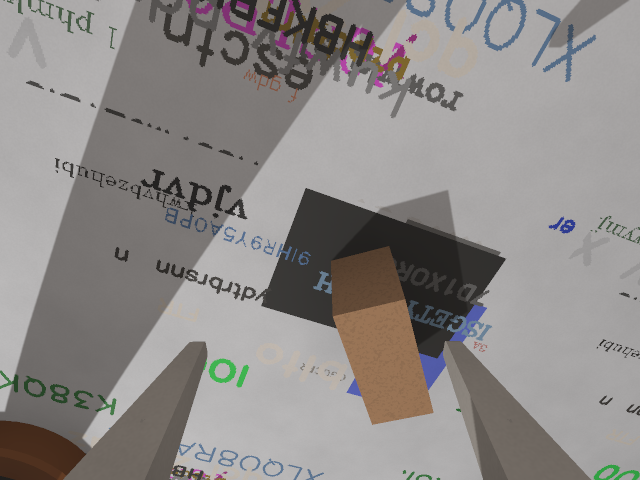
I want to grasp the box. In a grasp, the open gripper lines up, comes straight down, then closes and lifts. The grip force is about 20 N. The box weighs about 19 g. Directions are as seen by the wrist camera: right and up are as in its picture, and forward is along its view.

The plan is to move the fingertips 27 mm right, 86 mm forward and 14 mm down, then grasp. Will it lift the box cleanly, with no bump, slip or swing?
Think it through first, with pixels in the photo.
Open fingertips: (316, 328) and (443, 327)
Their height above the table: 19 mm
Way in: clear.
The fingers overlap it by 22 mm from their tips.
Width at the pads: 31 mm
Once gripped, the pads press on it about 15° from head-on.
Weight: about 19 g
Center of mass: (380, 334), 3 mm horizontally from the middle of where it's gripped
The pads can hold that.
Answer: Yes.
